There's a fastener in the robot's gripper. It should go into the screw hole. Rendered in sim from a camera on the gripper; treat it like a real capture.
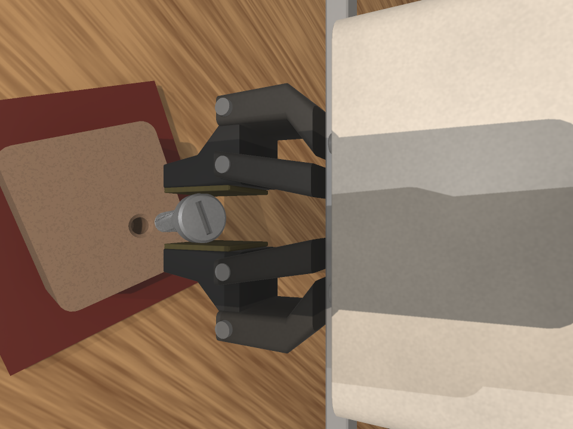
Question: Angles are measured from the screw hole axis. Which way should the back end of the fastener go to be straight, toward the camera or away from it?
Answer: Away from the camera, by 5°.
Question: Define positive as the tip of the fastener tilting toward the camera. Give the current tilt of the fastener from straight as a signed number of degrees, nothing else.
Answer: -5
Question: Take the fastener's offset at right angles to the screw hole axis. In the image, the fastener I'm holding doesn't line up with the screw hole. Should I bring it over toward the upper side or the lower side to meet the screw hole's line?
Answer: lower
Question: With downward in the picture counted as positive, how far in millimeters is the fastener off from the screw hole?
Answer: -2 mm
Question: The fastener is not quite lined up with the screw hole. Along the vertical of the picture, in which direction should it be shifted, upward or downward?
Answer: Downward
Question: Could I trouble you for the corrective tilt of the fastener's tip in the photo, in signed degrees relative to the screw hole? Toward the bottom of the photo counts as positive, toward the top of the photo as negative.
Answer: -2°
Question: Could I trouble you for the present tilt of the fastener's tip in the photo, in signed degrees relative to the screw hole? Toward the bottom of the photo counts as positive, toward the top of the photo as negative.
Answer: +2°
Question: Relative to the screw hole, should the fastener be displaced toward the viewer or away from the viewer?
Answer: Away from the viewer
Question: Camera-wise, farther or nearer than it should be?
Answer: Nearer
